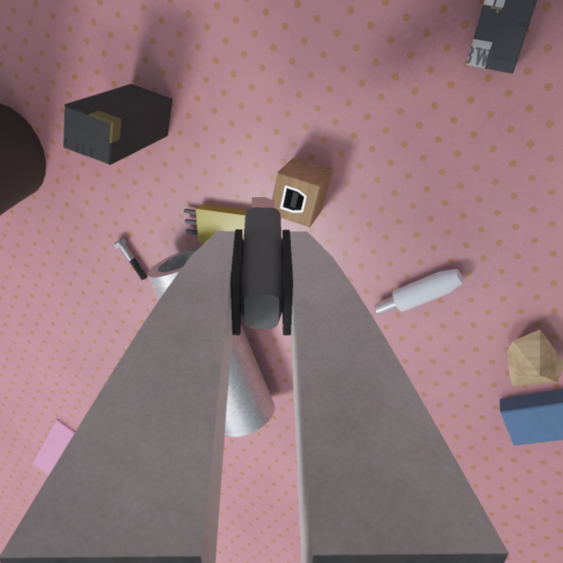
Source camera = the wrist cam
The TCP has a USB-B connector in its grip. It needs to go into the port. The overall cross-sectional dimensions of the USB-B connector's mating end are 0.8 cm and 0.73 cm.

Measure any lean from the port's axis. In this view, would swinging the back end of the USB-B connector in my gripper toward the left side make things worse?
No

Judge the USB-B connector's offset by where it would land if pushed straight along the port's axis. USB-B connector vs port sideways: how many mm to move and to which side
0.8 mm, left

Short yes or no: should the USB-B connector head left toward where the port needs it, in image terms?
Yes

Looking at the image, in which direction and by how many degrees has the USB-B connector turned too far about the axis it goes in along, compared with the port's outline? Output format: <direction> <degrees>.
counterclockwise 10

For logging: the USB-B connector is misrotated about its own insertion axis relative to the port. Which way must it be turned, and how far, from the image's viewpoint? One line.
clockwise 10 degrees

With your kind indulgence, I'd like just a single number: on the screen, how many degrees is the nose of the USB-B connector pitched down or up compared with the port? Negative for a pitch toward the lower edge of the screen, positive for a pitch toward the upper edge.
+6°

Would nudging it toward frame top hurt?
Yes
